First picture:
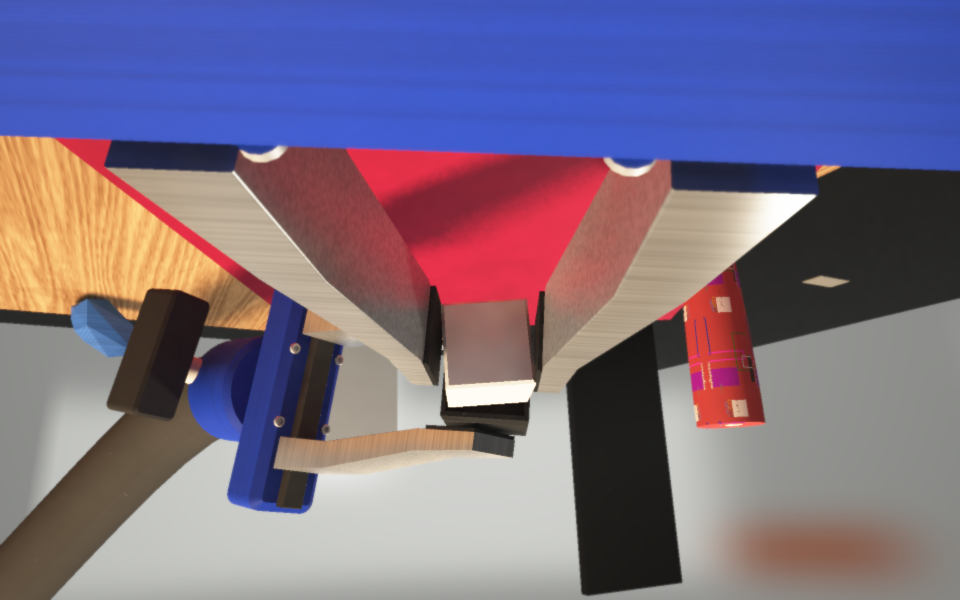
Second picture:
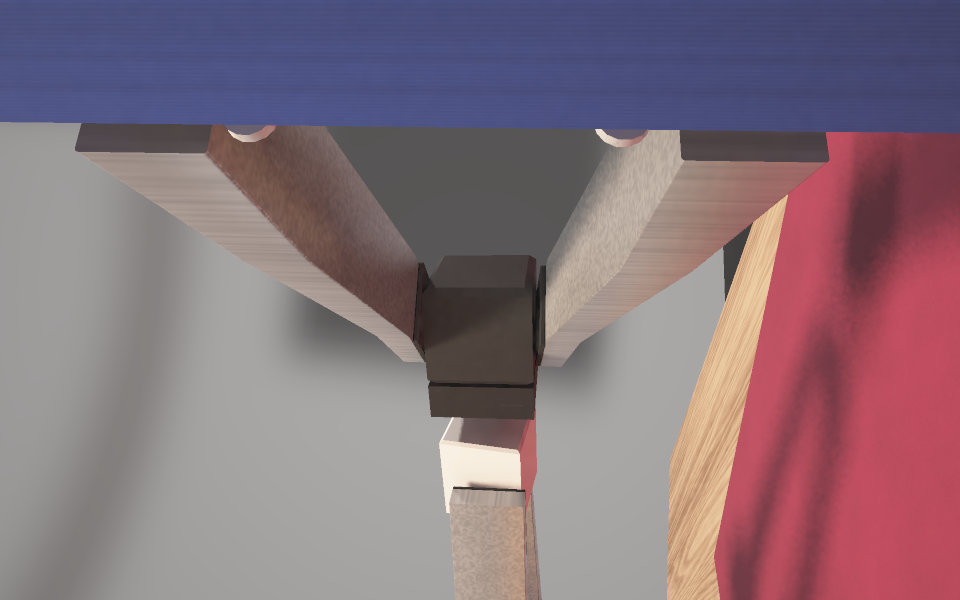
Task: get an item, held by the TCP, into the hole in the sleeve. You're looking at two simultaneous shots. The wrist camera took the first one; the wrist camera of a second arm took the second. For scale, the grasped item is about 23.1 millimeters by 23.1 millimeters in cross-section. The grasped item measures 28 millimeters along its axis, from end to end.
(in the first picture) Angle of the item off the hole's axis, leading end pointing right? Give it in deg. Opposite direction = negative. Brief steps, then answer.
Leading end at x=484, y=366
20 mm back along its center line: x=486, y=349
If it were straight, that would be at x=482, y=349
The difference has a component of 4.1 px right
At about 3.69 px/mm, that's 4.1 / 3.69 = 1.1 mm
Its tail end leans asin(1.1 / 20) = 3° that way, so its leading end points left
So: -3

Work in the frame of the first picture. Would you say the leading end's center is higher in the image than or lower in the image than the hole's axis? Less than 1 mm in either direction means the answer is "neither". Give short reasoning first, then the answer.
Leading end at x=484, y=366, hole at x=487, y=374
Gap along the axis ≈ 10.0 mm
Pushed straight in, it lands at x=485, y=374
Its miss has a component of 0.2 px up in the image
Scale that way ≈ 3.11 px/mm
Offset = 0.2 / 3.11 = 0.1 mm
So: neither

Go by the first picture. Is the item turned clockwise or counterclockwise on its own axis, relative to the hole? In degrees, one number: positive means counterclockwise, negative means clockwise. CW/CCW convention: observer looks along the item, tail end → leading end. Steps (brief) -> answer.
Across its leading end, its midline runs from x=449, y=369 to x=520, y=364
Matched to the hole, that would run from x=449, y=364 to x=520, y=369
So it's rolled about 8° counterclockwise
So: 8

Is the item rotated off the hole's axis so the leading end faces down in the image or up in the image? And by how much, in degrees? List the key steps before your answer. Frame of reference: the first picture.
Leading end at x=484, y=366
20 mm back along its center line: x=486, y=349
If it were straight, that would be at x=482, y=349
The difference has a component of 0.3 px down in the image
At about 3.58 px/mm, that's 0.3 / 3.58 = 0.1 mm
Its tail end leans asin(0.1 / 20) = 0° that way
So: 0°

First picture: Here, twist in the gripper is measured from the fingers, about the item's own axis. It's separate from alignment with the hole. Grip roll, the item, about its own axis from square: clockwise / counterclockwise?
counterclockwise

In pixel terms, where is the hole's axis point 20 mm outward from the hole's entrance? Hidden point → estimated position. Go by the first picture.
x=485, y=358

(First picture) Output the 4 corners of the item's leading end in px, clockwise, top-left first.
x=447, y=334, x=516, y=330, x=523, y=399, x=451, y=404

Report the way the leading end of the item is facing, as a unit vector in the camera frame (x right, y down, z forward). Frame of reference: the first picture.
[-0.01, 0.33, 0.94]

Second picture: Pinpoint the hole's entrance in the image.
x=487, y=390

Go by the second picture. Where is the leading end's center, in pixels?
x=489, y=421

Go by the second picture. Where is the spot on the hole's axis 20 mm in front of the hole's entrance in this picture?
x=490, y=448

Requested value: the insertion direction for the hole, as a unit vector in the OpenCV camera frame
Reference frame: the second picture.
[-0.05, -0.92, -0.39]

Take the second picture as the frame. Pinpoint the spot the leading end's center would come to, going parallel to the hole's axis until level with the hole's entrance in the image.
x=487, y=391

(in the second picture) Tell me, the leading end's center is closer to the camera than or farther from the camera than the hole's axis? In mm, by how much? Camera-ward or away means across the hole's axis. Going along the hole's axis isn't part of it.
closer, 0.4 mm
